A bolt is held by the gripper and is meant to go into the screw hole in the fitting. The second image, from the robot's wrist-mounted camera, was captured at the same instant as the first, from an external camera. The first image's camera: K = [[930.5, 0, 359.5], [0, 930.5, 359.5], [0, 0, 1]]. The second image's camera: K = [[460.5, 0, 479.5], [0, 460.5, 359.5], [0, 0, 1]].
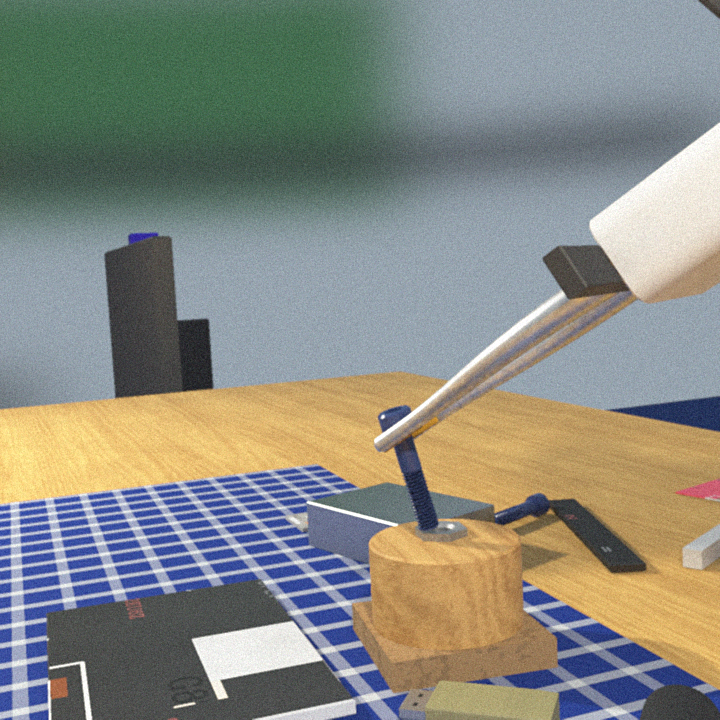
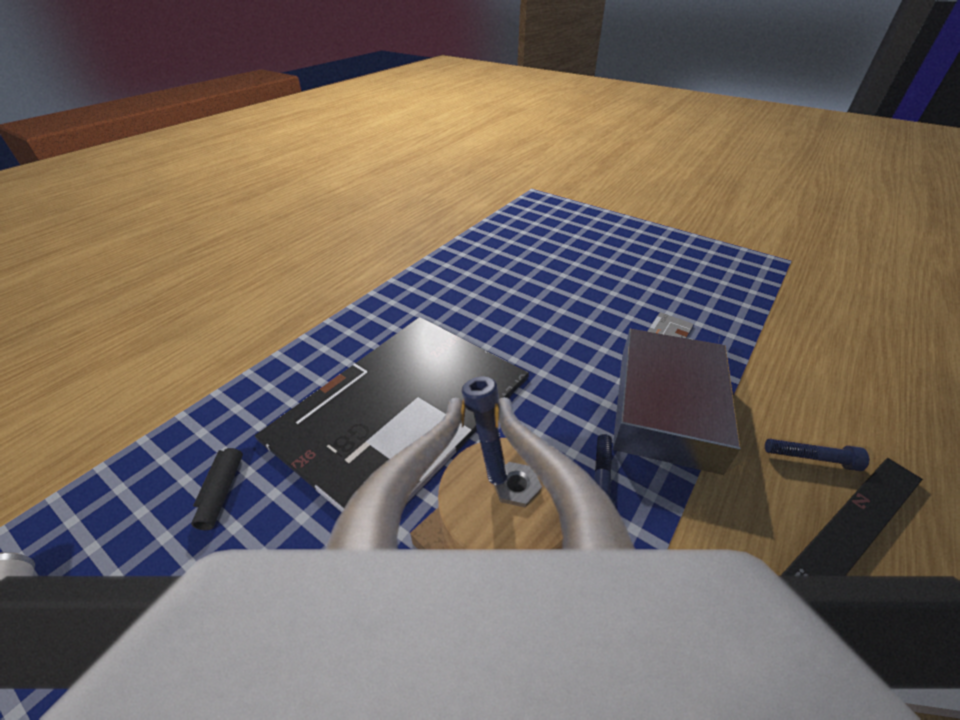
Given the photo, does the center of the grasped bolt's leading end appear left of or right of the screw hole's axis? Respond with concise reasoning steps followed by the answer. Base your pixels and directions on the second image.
Tip at (497, 477), screw hole at (517, 481)
Gap along the axis ≈ 2.0 mm
Pushed straight in, it lands at (497, 480)
Its miss has a component of 19.3 px left
Scale that way ≈ 2.52 px/mm
Offset = 19.3 / 2.52 = 7.7 mm
Answer: left

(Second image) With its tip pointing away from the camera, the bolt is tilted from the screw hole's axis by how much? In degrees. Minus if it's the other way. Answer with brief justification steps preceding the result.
Tip at (497, 477)
30 mm back along its center line: (485, 419)
If it were straight, that would be at (500, 430)
The difference has a component of 10.8 px away from the camera
At about 2.2 px/mm, that's 10.8 / 2.2 = 4.9 mm
Its back end leans asin(4.9 / 30) = 9° that way, so its tip points towards the camera
Answer: -9

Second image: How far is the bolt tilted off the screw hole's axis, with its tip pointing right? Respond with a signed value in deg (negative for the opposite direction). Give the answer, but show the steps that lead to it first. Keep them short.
Tip at (497, 477)
30 mm back along its center line: (485, 419)
If it were straight, that would be at (500, 430)
The difference has a component of 15.6 px left
At about 2.8 px/mm, that's 15.6 / 2.8 = 5.6 mm
Its back end leans asin(5.6 / 30) = 11° that way, so its tip points right
Answer: 11
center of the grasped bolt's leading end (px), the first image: (429, 527)
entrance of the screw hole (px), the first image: (441, 527)
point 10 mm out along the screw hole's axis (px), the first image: (439, 501)
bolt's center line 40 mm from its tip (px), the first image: (397, 424)
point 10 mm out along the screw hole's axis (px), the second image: (518, 467)
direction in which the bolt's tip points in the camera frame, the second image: [0.17, 0.83, 0.53]
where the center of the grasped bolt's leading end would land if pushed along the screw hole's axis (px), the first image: (429, 532)

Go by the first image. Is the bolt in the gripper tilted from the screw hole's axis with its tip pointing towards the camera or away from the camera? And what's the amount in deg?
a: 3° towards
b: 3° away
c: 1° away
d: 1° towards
b
